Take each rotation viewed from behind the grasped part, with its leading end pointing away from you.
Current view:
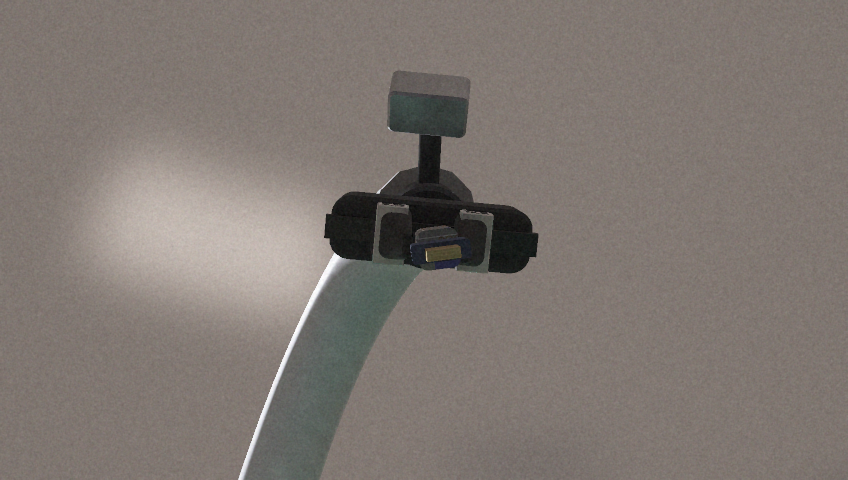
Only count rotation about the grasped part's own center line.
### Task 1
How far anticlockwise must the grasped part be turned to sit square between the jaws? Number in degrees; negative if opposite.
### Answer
13
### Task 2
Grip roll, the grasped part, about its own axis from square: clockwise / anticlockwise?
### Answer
Clockwise
